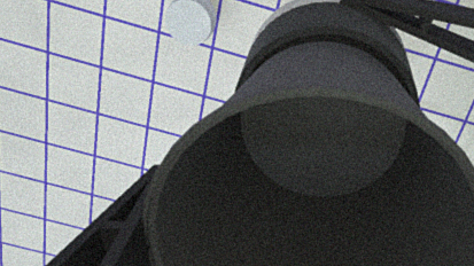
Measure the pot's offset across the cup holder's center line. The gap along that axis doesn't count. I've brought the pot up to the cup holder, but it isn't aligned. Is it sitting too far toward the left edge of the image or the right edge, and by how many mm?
The left edge, 0.8 mm
